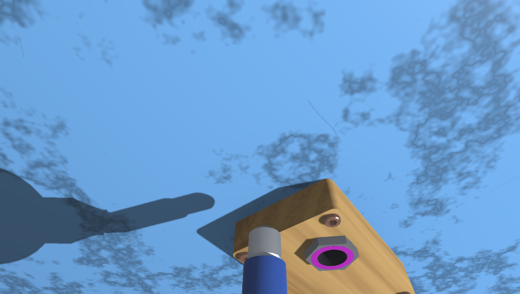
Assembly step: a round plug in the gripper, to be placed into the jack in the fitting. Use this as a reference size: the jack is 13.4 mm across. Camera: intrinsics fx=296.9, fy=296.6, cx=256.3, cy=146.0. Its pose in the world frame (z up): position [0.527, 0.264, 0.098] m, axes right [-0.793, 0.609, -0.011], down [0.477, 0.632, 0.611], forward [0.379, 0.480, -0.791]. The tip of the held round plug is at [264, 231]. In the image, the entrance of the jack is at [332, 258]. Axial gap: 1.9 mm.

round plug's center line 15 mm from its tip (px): [264, 267]
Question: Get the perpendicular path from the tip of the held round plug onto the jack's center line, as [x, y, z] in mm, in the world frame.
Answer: [-11.4, 36.3, 0.0]
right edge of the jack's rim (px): [347, 256]
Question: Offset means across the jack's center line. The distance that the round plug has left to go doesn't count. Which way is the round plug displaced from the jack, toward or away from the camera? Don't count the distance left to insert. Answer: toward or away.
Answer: toward
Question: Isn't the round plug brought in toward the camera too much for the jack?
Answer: Yes
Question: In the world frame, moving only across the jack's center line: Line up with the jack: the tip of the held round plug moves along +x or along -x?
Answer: -x
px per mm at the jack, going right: 2.2
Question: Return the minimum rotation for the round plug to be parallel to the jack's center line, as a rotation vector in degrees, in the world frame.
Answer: [5, -4, 0]
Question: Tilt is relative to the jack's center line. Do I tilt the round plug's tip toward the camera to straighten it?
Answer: No.
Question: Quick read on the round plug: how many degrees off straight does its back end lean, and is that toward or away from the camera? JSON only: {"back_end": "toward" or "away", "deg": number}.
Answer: {"back_end": "away", "deg": 6}
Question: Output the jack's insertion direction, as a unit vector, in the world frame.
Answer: [0.00, 0.00, -1.00]
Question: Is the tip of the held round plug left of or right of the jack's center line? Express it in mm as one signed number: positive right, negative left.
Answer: -27.3
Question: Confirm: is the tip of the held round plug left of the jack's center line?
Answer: yes
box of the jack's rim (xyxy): [317, 249, 347, 266]
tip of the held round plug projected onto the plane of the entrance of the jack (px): [264, 227]
